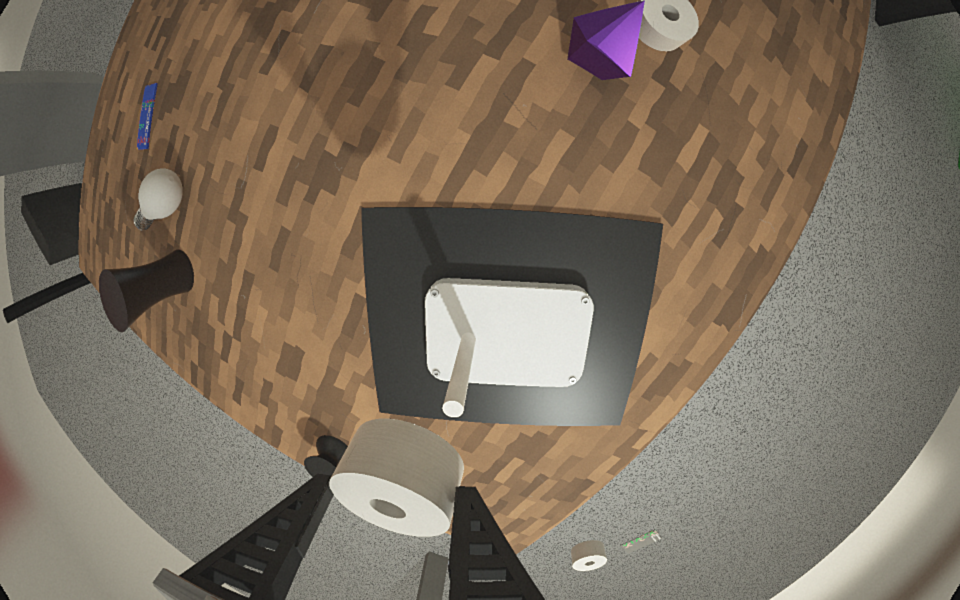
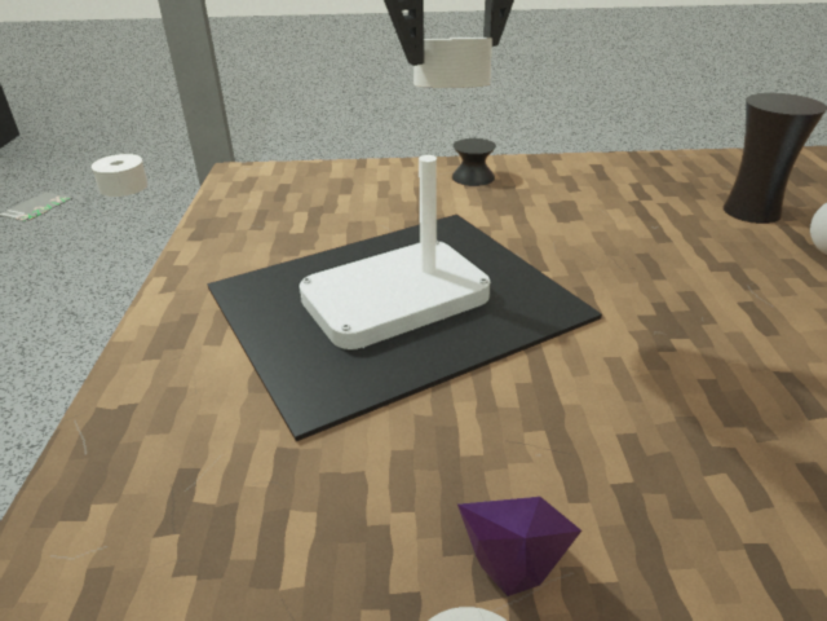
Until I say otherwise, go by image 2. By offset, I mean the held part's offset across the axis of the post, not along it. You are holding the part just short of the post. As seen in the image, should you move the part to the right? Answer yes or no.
No
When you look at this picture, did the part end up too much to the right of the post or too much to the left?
right
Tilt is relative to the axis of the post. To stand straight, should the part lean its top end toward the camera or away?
toward
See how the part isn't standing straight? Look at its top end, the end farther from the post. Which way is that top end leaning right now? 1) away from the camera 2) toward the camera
1
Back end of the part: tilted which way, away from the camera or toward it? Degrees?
Away from the camera, 11°
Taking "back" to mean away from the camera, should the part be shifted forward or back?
back
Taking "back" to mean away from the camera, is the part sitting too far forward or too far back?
too far forward
